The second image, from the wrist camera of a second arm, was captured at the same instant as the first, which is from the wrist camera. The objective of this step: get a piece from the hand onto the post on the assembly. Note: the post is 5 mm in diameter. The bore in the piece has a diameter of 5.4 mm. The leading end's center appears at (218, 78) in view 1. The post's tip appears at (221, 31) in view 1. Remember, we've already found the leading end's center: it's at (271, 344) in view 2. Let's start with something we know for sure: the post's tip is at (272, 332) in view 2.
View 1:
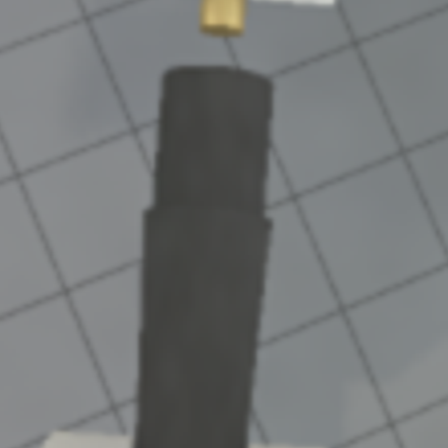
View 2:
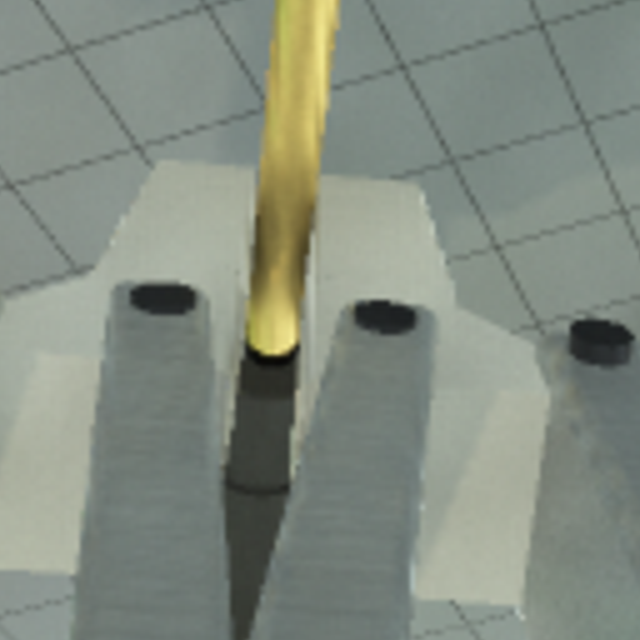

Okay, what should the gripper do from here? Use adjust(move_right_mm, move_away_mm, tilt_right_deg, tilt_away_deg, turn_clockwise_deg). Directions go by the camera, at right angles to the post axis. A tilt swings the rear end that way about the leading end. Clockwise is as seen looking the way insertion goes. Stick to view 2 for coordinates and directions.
adjust(-0.1, -2.1, 0, 0, 0)
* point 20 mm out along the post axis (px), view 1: (207, 212)
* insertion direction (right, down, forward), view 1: [0.07, -0.99, 0.11]
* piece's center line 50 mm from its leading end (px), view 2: (246, 601)
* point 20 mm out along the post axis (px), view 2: (260, 451)
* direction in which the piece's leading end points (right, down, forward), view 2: [0.13, -0.75, -0.65]
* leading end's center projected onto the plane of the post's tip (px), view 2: (275, 314)
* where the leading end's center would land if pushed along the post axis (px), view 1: (221, 36)
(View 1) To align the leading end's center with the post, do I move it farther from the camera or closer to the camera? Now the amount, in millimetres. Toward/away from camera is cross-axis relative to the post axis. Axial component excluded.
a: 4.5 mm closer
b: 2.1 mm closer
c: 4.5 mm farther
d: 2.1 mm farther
b
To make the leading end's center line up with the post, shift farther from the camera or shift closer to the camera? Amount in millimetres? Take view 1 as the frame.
closer, 2.1 mm
